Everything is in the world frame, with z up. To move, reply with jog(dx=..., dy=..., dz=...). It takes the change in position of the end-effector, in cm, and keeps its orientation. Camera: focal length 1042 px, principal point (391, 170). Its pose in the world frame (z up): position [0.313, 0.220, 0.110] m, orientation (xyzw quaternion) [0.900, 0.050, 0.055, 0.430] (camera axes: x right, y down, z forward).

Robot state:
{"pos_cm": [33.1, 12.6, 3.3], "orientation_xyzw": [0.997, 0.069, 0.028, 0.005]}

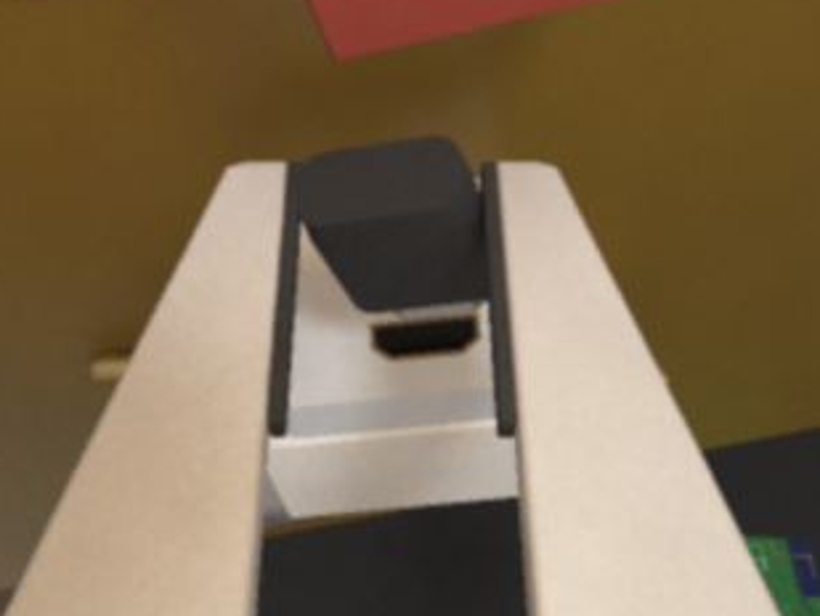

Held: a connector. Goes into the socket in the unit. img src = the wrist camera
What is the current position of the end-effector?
[33.1, 12.6, 3.3]
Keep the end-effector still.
jog(dx=0.0, dy=0.0, dz=0.0)
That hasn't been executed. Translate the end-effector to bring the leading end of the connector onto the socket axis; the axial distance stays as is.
jog(dx=-0.3, dy=-0.1, dz=0.0)
